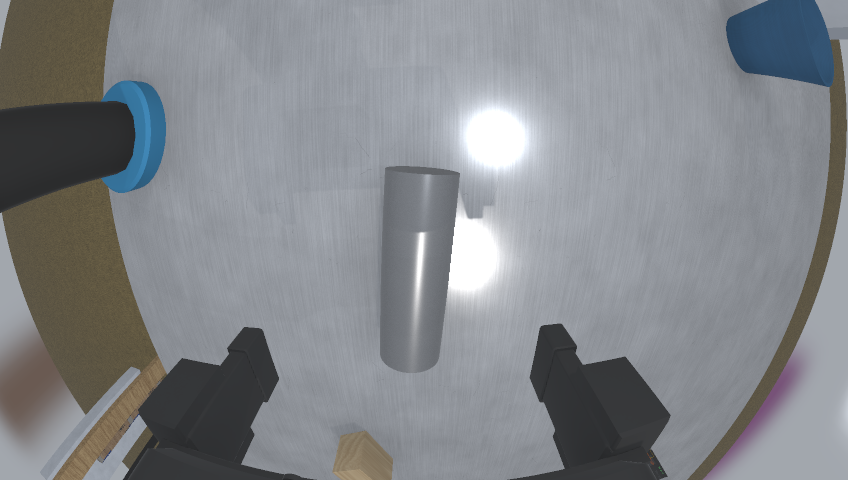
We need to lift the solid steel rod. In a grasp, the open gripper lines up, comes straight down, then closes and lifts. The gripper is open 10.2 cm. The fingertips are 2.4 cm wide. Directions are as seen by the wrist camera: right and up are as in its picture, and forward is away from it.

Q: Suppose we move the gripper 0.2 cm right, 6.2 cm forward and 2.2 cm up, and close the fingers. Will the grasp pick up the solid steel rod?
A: No.

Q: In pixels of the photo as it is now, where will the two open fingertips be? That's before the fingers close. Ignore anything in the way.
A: (321, 281) and (502, 277)
